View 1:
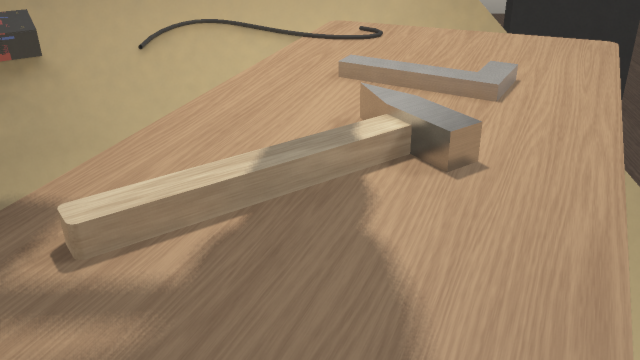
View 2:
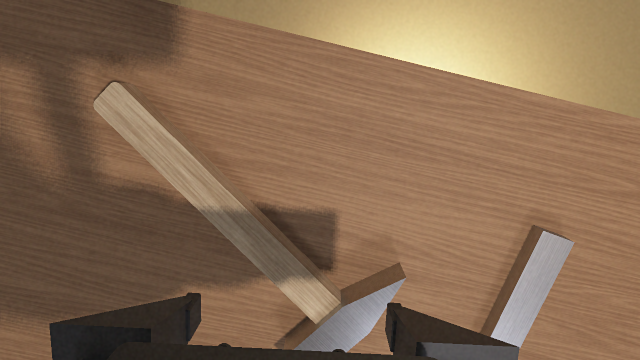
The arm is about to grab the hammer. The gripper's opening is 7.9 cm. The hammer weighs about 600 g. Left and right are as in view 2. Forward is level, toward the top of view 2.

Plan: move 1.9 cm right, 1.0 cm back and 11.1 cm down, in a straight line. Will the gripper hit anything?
No
